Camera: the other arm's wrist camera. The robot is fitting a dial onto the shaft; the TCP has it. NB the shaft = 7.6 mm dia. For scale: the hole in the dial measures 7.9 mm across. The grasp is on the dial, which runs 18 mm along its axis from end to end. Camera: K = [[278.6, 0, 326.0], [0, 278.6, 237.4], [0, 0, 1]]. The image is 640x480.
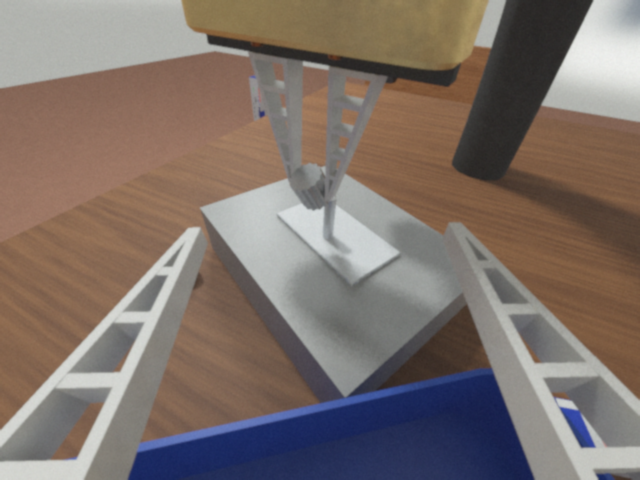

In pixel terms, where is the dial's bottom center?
[317, 197]
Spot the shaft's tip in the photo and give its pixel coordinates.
[330, 195]
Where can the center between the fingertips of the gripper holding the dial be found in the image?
[312, 191]
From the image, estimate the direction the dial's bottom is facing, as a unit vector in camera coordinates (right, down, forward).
[0.34, 0.49, 0.80]
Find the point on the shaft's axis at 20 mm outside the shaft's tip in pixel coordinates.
[332, 165]
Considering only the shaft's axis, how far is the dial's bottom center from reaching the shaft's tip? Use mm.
4.5 mm
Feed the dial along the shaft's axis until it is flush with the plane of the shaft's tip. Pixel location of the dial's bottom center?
[317, 203]
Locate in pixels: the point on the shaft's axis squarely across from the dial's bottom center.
[331, 189]
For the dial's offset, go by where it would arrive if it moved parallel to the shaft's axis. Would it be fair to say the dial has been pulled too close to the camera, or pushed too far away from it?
pulled
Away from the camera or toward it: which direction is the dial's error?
Toward the camera.
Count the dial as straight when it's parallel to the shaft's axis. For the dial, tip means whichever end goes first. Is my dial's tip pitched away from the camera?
Yes.
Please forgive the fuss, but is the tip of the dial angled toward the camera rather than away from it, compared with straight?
No
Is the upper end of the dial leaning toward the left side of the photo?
Yes
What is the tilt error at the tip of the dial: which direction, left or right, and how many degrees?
Right, 22.3°
